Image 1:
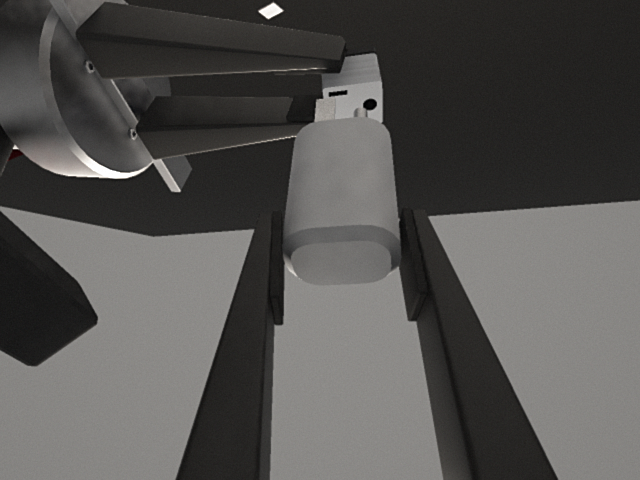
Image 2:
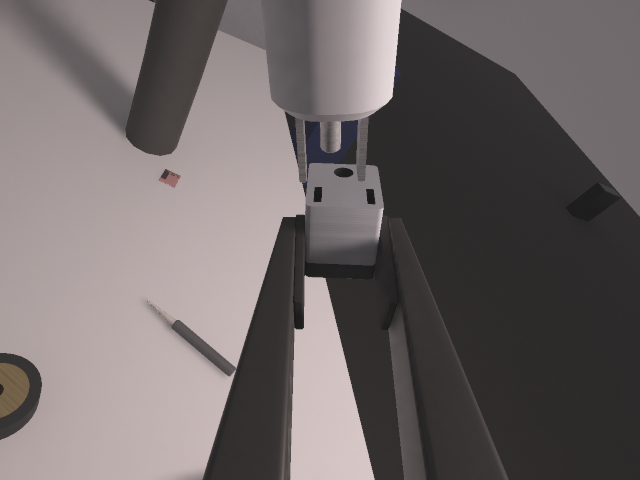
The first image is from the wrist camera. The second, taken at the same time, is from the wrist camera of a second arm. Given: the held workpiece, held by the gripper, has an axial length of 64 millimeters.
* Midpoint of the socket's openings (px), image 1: [353, 106]
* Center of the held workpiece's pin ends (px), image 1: [343, 114]
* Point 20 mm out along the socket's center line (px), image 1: [358, 143]
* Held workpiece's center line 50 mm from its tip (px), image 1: [341, 223]
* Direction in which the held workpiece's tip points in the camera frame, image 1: [0.04, -0.78, 0.63]
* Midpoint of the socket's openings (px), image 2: [343, 184]
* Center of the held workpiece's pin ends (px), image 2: [331, 162]
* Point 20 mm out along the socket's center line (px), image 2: [349, 106]
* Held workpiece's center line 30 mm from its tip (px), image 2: [330, 22]
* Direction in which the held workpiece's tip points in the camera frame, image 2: [0.02, 0.74, 0.68]
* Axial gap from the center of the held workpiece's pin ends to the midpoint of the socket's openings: 8 mm
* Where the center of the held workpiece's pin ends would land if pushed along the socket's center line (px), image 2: [329, 192]
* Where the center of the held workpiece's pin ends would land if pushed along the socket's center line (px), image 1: [341, 99]

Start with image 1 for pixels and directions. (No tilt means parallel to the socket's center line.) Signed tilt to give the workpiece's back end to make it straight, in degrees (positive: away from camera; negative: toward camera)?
+3.1°

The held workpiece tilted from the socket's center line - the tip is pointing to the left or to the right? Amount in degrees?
Right, 3.9 deg

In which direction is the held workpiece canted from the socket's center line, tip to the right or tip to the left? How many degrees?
Right, 3.9 deg

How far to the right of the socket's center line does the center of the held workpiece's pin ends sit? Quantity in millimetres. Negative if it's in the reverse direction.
-4

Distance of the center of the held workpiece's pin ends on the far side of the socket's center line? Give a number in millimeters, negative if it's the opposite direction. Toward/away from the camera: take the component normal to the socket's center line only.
-4

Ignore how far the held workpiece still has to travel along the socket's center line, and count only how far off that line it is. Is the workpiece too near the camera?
Yes

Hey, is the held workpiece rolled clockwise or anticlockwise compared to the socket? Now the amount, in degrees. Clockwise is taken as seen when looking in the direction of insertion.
Anticlockwise, 1.8 deg

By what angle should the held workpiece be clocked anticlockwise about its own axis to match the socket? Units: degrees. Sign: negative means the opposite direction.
-1.8
